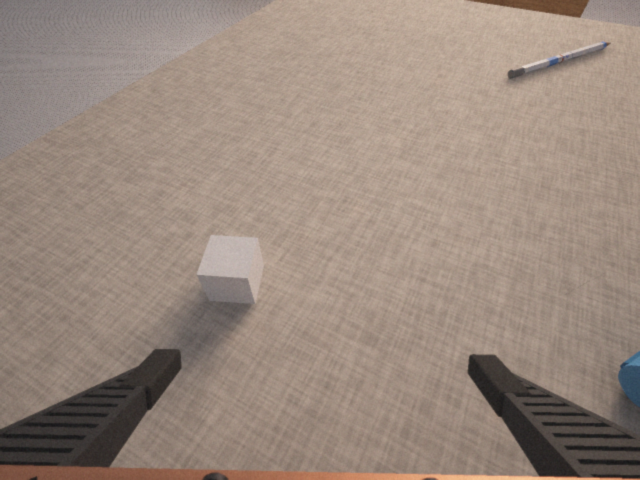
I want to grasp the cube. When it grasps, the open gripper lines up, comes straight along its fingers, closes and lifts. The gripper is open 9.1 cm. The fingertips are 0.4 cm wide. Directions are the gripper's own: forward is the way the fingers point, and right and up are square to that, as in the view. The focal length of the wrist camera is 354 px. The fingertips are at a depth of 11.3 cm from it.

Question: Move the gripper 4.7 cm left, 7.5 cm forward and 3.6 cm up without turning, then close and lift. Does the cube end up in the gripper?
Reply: No

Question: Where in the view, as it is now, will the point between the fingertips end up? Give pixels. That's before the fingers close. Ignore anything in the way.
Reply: (232, 217)

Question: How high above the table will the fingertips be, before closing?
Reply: 2.7 cm

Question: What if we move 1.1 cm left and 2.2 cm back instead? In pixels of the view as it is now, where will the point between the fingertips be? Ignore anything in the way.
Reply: (282, 406)

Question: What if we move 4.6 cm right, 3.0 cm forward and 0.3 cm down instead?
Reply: (439, 332)

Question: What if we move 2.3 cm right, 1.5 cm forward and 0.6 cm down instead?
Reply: (386, 355)

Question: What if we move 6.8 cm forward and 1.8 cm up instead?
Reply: (325, 256)

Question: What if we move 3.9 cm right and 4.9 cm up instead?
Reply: (460, 207)

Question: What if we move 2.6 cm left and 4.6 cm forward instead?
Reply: (266, 307)

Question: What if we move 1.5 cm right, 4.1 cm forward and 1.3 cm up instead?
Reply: (359, 284)

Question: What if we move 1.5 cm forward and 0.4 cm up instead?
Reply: (324, 331)
